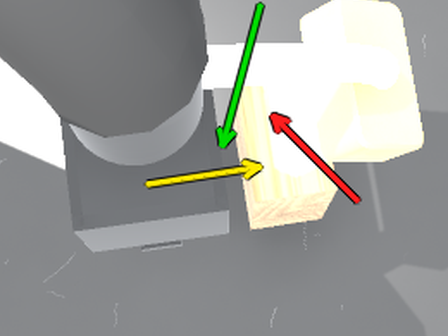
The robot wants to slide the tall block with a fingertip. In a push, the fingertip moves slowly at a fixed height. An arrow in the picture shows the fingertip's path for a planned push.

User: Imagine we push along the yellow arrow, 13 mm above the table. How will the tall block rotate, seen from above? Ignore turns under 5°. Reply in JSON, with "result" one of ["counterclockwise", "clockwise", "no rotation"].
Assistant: {"result": "no rotation"}
